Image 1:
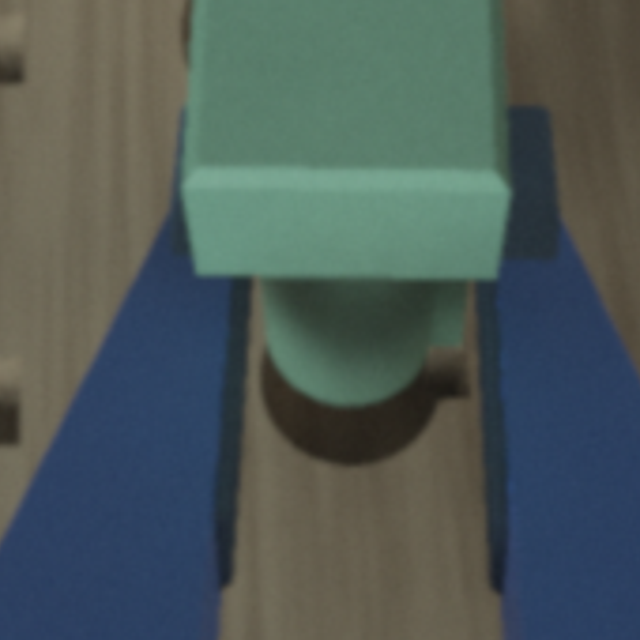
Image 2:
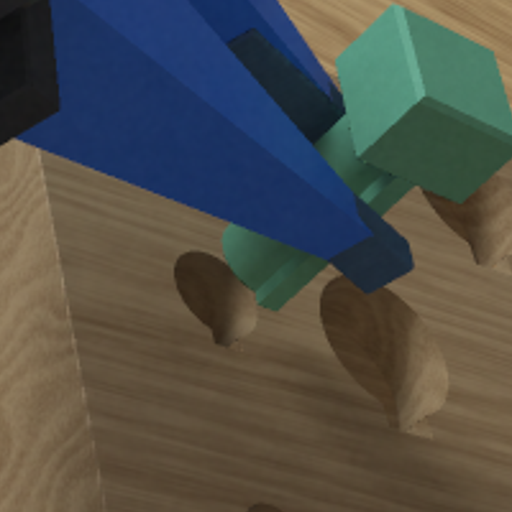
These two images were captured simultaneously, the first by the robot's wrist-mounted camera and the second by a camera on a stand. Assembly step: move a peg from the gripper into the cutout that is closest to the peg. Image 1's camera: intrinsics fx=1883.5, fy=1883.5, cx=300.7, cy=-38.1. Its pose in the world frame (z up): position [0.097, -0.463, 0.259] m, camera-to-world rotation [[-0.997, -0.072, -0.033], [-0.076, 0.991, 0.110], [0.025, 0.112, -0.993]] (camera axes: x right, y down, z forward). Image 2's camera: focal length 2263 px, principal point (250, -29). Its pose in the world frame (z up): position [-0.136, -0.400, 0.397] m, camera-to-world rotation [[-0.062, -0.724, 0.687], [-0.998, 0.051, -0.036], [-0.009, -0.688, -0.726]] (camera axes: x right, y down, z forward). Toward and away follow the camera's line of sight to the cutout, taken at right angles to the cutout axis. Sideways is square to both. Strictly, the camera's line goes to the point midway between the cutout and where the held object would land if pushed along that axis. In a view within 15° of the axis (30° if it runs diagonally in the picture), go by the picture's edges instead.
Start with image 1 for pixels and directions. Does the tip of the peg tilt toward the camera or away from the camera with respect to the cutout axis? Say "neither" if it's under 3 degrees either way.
neither
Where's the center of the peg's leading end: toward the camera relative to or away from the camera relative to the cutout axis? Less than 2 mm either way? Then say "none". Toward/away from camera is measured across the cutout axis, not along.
none
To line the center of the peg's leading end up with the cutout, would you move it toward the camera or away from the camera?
toward
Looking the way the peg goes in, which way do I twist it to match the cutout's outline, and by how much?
Counterclockwise, 5°
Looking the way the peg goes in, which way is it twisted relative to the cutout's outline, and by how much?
Clockwise, 5°
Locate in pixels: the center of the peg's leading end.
(349, 327)
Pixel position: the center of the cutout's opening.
(350, 375)
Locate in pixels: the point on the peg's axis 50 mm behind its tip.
(347, 53)
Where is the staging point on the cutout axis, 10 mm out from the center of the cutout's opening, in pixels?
(350, 336)
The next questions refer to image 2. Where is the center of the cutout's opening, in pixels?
(215, 293)
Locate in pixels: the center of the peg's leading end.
(255, 264)
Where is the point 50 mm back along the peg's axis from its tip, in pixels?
(452, 79)
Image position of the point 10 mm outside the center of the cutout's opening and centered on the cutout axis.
(252, 259)
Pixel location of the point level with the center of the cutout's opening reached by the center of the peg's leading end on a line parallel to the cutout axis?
(221, 295)
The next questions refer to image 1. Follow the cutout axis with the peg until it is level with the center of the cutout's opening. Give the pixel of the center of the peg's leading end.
(349, 363)
